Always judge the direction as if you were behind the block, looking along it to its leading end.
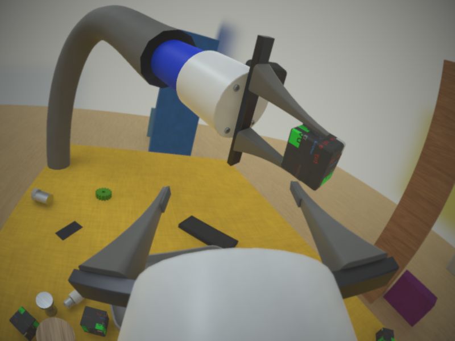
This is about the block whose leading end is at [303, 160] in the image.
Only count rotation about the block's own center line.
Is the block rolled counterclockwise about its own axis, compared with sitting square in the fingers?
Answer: no
